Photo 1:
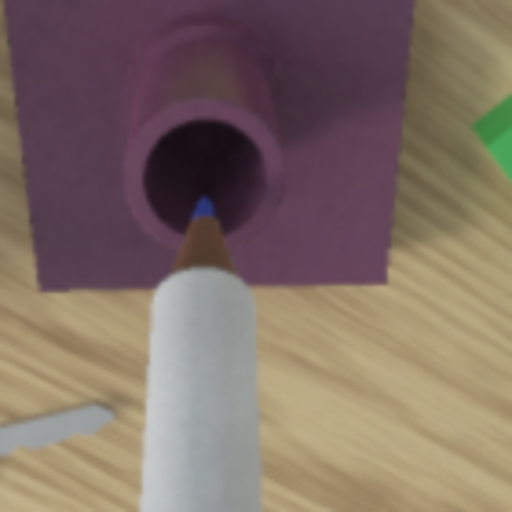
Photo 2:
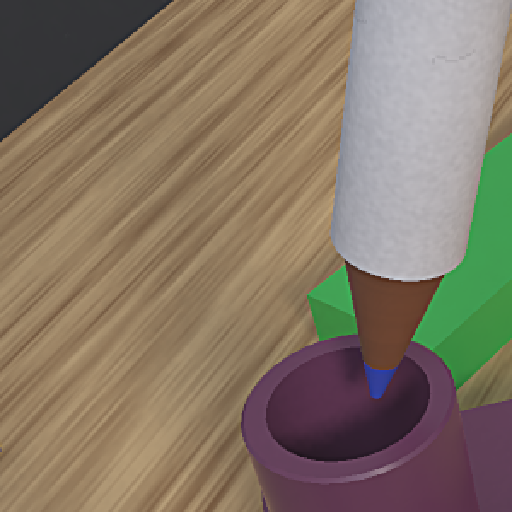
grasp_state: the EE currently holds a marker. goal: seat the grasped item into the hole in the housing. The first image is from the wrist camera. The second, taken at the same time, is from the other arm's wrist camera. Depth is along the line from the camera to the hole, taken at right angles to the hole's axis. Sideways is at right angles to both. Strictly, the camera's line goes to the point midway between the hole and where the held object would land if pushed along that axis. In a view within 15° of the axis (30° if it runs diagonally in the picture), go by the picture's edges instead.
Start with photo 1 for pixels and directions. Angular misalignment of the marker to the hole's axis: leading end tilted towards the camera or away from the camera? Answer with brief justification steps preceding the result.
If it were straight, the marker would be seen about 22° from end-on
It's seen about 38° from end-on
Its rear end leans 38 - 22 = 16° away from the camera, so its leading end points towards the camera
Answer: towards

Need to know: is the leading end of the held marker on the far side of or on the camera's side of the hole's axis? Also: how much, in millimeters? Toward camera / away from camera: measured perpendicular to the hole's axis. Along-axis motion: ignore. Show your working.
Photo 1: leading end at (204,201), hole at (205,180)
Photo 2: leading end at (376,394), hole at (348,401)
Let g be the gap along the axis, d the offset away from photo 1's camera, and s the offset to the right in photo 1
s ≈ -0.1 mm
In photo 1 it looks 2.9 mm out along the axis: 0.36 g + 0.93 d = 2.9
In photo 2 it looks 0.0 mm out along the axis: 0.73 g - 0.03 d + 0.69 s = 0.0
Solving: g = 0.2 mm, d = 3.0 mm
Answer: 3.0 mm to the far side

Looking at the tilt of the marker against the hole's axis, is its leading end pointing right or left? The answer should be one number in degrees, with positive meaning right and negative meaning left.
1
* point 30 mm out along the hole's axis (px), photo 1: (208,276)
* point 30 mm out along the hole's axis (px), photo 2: (287,178)
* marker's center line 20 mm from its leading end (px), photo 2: (397,250)
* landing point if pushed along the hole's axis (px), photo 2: (376,395)
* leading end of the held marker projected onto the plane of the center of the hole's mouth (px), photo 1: (204,201)
